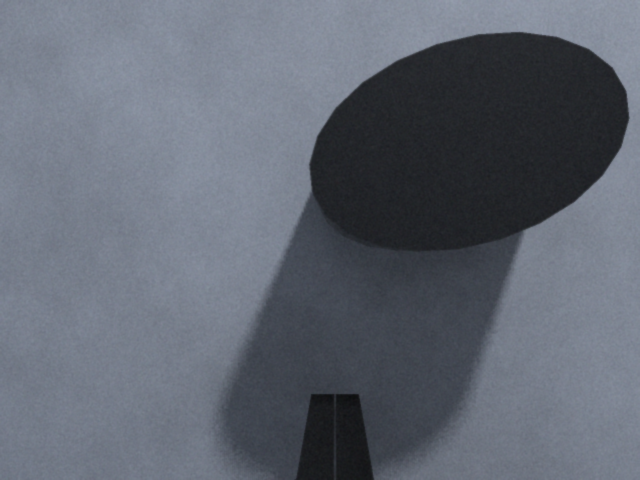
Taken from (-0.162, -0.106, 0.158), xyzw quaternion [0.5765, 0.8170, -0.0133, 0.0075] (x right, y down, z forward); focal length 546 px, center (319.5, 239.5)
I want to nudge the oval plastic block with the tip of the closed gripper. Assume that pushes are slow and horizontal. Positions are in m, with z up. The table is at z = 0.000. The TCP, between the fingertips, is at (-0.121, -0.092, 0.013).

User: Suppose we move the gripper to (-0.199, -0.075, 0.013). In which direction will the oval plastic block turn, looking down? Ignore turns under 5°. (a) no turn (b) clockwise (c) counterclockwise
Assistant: c

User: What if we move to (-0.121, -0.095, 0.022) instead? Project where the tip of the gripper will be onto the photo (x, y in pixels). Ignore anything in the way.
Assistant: (321, 419)

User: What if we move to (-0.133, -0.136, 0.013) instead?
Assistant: (196, 311)

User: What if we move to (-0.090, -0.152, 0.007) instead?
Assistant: (93, 434)
